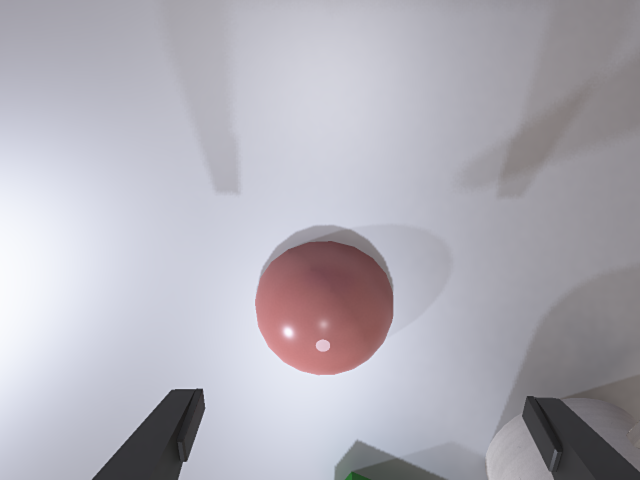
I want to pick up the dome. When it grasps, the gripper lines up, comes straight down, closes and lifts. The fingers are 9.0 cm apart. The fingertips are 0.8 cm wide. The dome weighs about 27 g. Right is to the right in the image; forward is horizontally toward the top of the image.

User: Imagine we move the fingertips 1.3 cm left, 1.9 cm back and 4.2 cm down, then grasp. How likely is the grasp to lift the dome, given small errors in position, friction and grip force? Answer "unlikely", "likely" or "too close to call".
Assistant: unlikely
